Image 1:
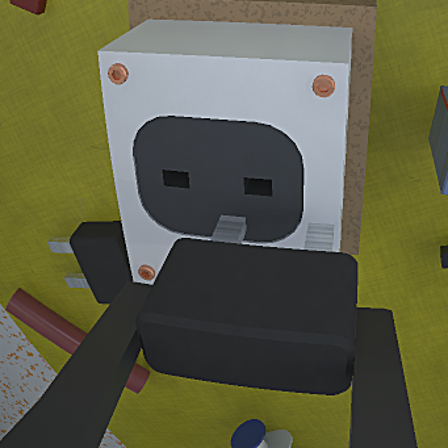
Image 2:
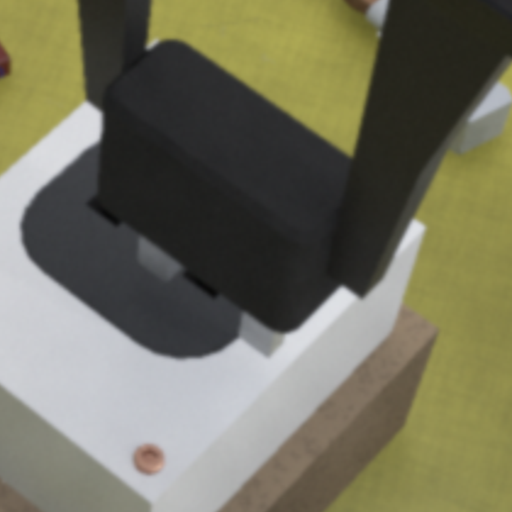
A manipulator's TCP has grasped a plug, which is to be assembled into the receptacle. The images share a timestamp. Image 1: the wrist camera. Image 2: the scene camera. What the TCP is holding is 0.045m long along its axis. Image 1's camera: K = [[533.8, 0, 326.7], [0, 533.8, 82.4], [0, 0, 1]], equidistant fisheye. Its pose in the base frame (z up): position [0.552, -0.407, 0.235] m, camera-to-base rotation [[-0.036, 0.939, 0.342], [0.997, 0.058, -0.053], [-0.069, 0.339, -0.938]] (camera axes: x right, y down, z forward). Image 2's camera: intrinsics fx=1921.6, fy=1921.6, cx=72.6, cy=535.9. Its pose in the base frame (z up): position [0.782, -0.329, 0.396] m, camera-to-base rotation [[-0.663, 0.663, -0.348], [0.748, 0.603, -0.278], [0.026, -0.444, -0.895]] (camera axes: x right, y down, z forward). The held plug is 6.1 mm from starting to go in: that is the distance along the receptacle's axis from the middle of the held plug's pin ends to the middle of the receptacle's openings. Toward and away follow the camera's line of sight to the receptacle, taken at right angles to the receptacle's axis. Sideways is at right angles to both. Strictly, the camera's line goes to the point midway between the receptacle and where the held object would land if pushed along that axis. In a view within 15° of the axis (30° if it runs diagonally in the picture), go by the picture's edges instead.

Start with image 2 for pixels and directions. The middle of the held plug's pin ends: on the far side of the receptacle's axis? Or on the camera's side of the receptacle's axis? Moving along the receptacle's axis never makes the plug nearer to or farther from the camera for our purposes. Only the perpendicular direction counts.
camera's side

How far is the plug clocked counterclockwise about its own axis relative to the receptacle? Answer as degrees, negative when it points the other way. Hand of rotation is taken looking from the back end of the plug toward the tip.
0
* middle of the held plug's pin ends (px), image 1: (277, 225)
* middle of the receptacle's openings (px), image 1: (216, 183)
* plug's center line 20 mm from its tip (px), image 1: (263, 277)
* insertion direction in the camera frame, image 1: [0.07, -0.34, 0.94]
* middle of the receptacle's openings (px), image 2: (158, 242)
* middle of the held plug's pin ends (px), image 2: (209, 304)
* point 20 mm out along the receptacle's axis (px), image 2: (166, 171)
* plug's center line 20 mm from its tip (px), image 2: (220, 233)
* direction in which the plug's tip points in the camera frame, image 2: [-0.03, 0.44, 0.90]
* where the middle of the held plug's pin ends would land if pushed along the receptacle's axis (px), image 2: (206, 323)
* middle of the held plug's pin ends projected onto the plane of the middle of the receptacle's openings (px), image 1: (280, 212)

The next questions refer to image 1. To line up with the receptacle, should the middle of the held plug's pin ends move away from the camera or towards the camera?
towards

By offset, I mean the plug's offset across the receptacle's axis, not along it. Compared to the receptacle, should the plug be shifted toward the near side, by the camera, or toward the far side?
Toward the near side, 1.3 mm.

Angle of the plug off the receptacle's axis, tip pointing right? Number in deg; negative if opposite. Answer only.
0
